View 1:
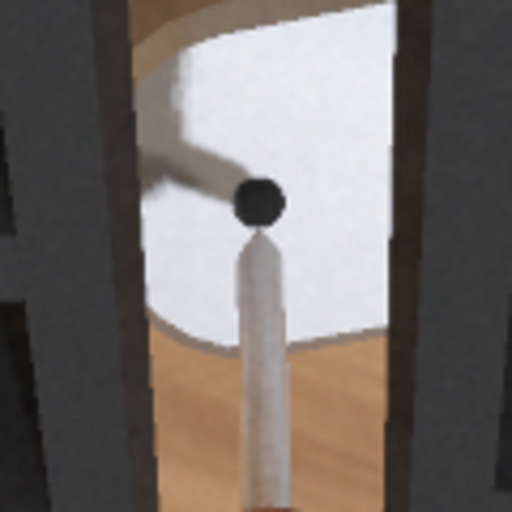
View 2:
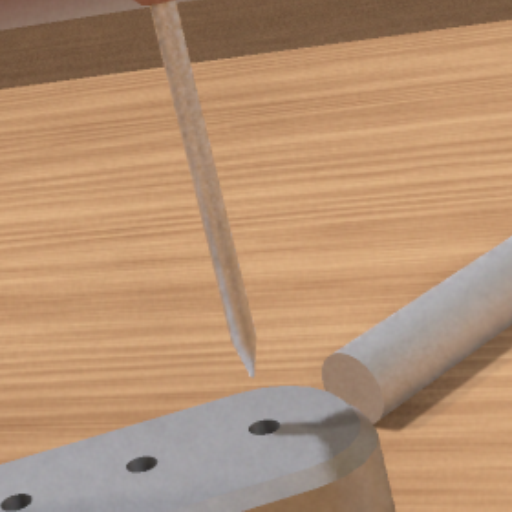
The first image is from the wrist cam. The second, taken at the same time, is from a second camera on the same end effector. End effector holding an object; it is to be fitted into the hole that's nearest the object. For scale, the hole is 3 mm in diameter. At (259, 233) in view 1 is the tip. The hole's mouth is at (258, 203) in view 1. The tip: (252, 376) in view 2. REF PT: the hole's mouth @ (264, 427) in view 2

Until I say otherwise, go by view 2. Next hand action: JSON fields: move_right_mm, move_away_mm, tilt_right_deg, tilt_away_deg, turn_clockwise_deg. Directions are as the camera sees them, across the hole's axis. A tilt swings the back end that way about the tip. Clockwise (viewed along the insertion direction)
{"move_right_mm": 0.0, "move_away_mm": 0.4, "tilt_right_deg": 0, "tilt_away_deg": -1, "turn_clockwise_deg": 0}
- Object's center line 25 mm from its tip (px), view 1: (265, 448)
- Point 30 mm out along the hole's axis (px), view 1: (262, 445)
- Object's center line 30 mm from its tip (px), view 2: (177, 65)
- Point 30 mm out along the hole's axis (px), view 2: (192, 118)
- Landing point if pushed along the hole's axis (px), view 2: (265, 429)
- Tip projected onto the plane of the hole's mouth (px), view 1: (258, 195)

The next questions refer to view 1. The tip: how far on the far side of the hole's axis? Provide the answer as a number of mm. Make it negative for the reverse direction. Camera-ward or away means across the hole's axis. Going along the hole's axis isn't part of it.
0
